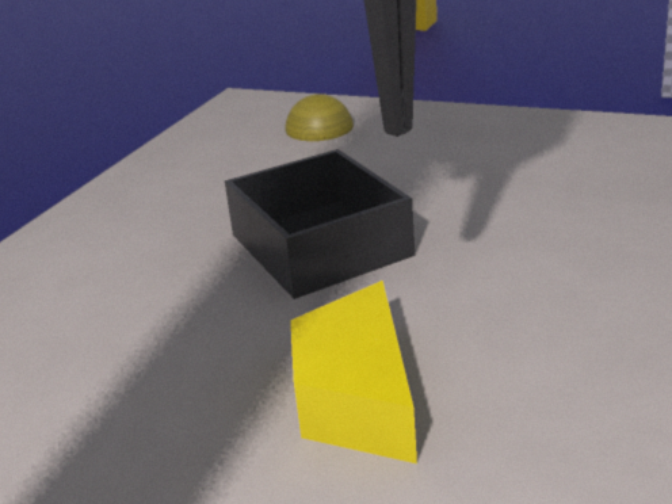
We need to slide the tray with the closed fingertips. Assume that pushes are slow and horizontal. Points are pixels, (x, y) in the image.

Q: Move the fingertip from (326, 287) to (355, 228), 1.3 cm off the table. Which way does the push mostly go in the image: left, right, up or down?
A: up

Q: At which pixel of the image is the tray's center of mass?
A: (318, 224)

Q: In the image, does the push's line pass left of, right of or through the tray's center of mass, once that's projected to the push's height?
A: Right of it

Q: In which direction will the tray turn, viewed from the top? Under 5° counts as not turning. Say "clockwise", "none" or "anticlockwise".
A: anticlockwise
